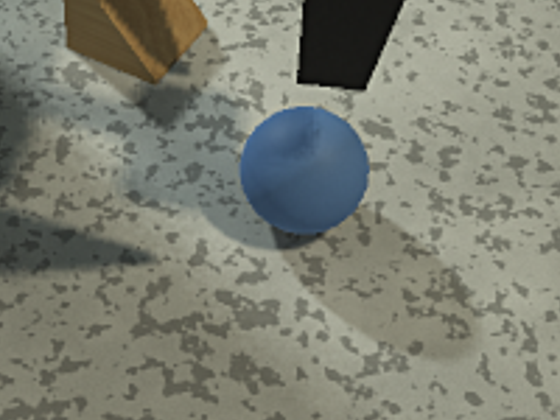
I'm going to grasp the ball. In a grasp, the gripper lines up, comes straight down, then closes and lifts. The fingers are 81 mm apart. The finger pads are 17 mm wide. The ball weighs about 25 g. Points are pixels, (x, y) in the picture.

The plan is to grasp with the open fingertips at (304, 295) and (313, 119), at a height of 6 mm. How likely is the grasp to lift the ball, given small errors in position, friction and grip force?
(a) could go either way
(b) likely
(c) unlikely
b
